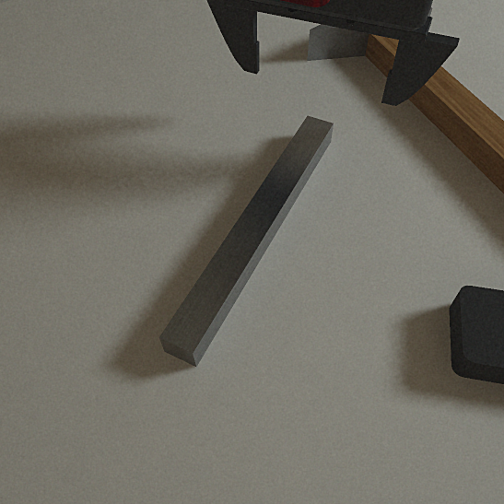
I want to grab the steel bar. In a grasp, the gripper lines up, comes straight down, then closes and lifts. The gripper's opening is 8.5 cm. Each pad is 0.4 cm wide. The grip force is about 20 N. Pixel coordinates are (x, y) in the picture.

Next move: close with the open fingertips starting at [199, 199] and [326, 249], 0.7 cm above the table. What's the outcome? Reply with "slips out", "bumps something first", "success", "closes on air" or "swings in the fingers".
success
